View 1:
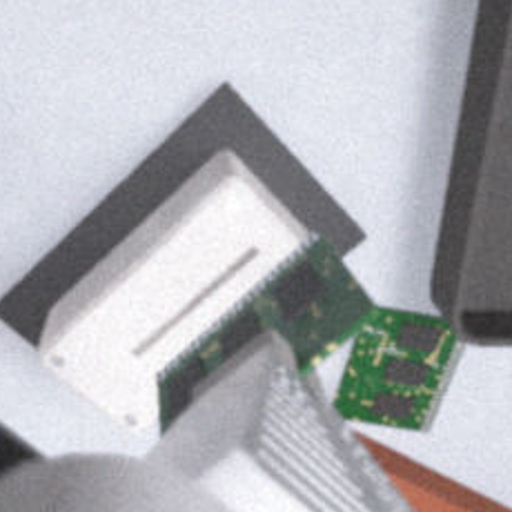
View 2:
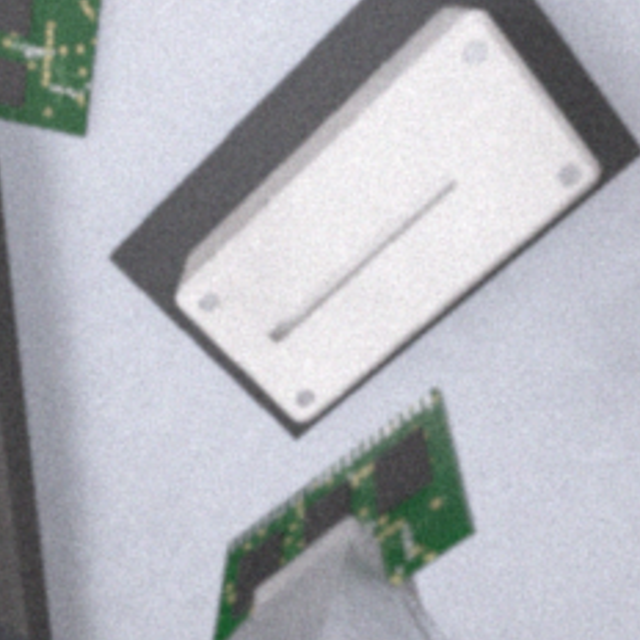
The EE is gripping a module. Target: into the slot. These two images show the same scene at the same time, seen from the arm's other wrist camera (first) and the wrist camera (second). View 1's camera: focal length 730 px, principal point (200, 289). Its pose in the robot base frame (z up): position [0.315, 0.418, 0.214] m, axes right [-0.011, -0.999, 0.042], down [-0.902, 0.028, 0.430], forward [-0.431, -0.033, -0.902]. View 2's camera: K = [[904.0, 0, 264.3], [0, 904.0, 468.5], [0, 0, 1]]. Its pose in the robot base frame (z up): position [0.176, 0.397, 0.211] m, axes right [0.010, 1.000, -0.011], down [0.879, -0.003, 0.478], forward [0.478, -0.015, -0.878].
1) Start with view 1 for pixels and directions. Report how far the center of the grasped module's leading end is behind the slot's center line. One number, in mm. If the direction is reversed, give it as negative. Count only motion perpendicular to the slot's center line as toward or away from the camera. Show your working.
View 1: leading end at (236, 305), slot at (192, 304)
View 2: leading end at (328, 471), slot at (359, 262)
Let g be the gap along the axis, d the offset away from view 1's camera, and s the offset to the right in view 1
s ≈ 10.1 mm
In view 1 it looks 0.9 mm out along the axis: 0.45 g + 0.89 d - 0.05 s = 0.9
In view 2 it looks 30.5 mm out along the axis: 0.28 g - 0.94 d - 0.2 s = 30.5
Solving: g = 45.0 mm, d = -21.2 mm
Answer: -21.2
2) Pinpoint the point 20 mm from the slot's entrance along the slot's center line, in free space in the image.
(195, 340)
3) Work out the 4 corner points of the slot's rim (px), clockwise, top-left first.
(129, 352), (252, 244), (260, 252), (136, 359)
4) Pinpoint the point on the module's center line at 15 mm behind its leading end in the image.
(247, 338)
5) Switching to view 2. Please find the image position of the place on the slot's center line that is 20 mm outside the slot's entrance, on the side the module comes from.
(369, 294)
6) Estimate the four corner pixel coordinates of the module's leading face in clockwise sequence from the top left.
(229, 541), (434, 386), (440, 393), (235, 546)
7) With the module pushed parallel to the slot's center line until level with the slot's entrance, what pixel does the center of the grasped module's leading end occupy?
(317, 367)
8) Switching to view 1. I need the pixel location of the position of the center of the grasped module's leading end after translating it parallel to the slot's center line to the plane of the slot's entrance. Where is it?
(221, 227)
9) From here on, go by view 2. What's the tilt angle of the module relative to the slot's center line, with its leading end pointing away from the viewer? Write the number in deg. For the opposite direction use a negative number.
-2
